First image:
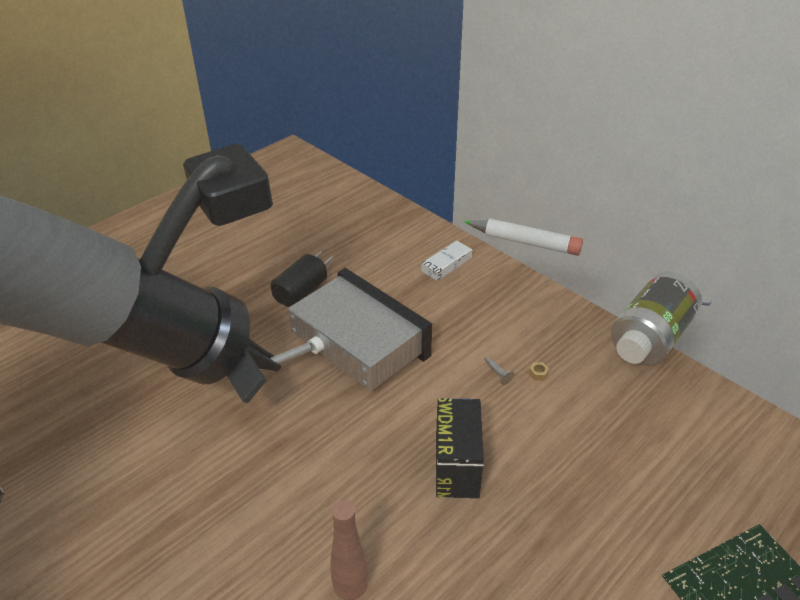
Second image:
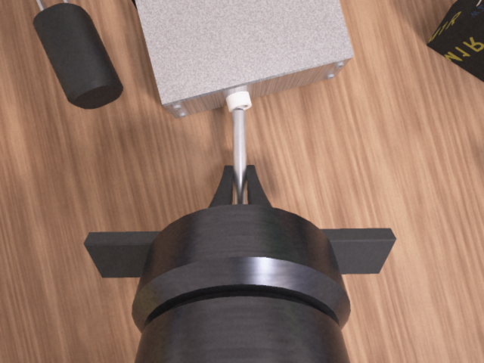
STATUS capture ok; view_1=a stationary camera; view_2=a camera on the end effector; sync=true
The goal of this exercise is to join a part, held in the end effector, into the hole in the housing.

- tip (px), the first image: (310, 346)
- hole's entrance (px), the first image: (312, 347)
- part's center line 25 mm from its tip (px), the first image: (280, 358)
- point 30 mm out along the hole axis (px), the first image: (281, 367)
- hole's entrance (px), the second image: (240, 108)
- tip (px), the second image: (238, 109)
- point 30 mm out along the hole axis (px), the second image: (255, 165)
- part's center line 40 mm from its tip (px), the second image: (239, 189)
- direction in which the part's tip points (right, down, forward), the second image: [-0.01, -1.00, 0.03]
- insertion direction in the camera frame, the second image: [-0.26, -0.97, 0.03]
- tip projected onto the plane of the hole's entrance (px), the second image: (238, 108)
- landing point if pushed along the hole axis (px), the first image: (311, 345)
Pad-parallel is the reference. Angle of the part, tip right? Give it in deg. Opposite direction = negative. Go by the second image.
0
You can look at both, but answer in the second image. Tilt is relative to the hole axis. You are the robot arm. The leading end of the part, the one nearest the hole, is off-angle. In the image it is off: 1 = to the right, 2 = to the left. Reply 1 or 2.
1
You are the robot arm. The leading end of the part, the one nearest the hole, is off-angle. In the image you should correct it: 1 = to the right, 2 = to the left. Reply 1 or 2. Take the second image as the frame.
2
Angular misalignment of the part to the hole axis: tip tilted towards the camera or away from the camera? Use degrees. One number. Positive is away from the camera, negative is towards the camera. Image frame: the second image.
1
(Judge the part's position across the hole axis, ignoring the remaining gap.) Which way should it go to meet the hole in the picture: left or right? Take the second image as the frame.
Right
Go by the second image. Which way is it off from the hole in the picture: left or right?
Left
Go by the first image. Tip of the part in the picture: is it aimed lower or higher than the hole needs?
lower
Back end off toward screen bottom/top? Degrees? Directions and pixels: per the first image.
Toward screen top, 11°
